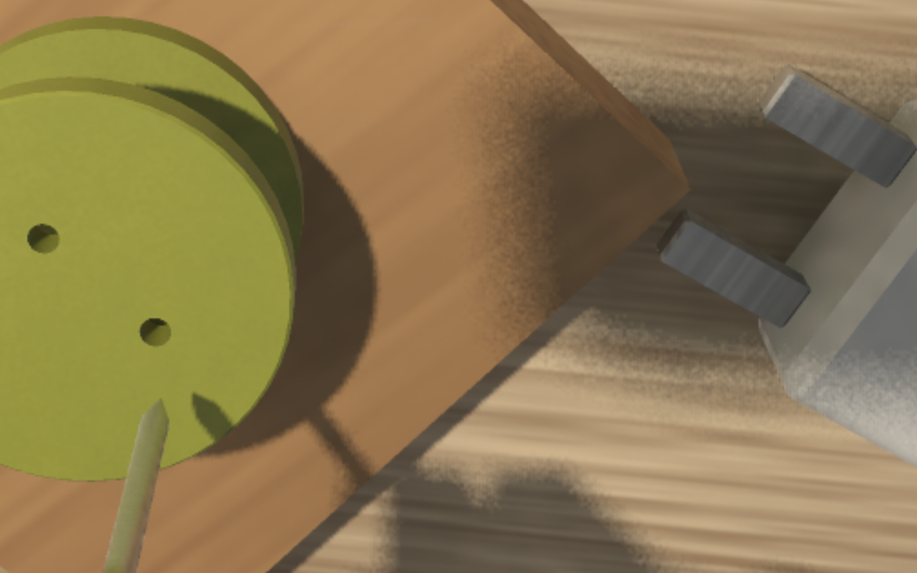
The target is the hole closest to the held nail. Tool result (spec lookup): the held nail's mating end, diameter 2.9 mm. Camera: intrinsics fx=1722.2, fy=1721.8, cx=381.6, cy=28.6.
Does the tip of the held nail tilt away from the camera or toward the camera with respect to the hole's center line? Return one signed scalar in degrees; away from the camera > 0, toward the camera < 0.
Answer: 0

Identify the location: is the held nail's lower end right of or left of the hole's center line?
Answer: right

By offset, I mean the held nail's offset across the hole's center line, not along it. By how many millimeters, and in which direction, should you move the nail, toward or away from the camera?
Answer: 3 mm toward the camera

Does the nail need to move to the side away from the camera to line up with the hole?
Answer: No
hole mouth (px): (155, 332)
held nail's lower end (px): (160, 400)
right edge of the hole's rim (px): (170, 335)
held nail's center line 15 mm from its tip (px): (140, 482)
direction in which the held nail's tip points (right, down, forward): [0.00, -0.31, 0.95]
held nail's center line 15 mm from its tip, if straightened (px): (140, 482)
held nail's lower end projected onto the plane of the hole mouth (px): (168, 363)
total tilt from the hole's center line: 0°
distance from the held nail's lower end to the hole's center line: 4 mm
